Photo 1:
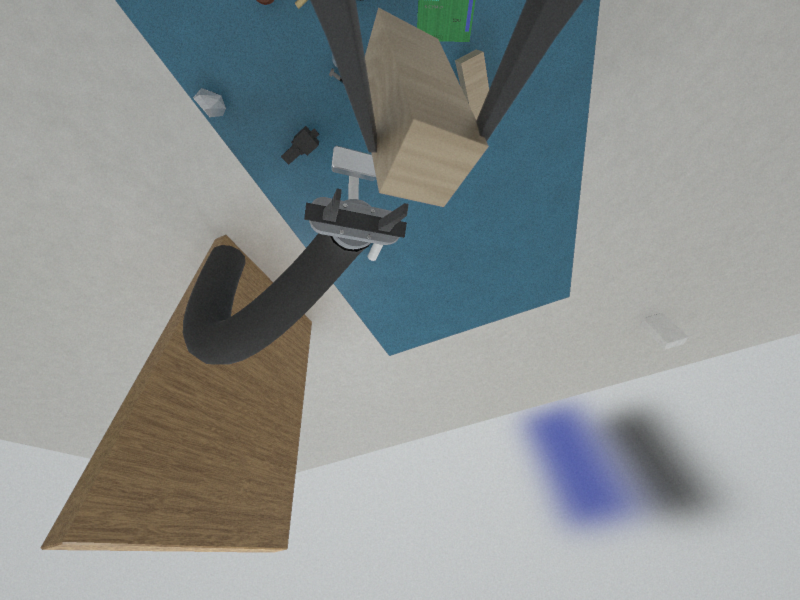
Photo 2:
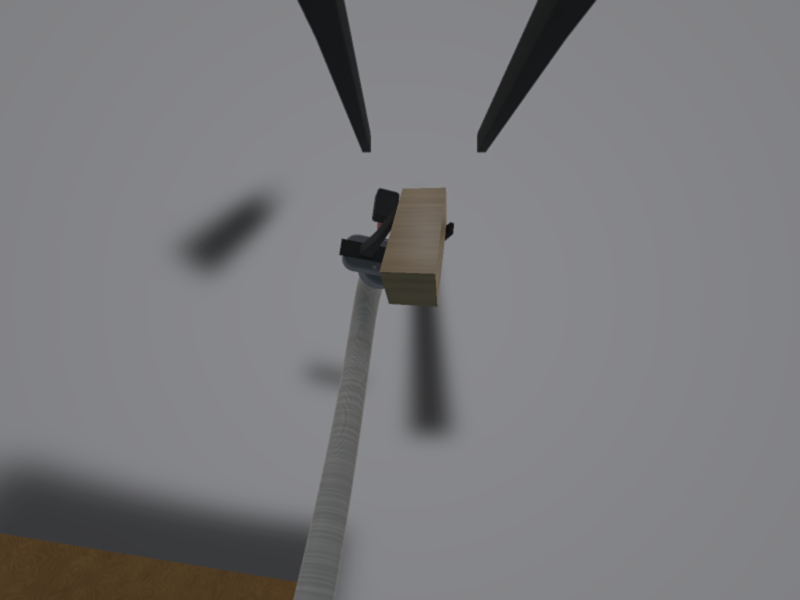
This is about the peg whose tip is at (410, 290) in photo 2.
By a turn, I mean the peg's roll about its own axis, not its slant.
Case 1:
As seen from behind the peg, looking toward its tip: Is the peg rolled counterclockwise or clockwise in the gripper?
clockwise
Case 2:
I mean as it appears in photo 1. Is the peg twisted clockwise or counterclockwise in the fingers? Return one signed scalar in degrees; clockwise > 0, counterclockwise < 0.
24.9
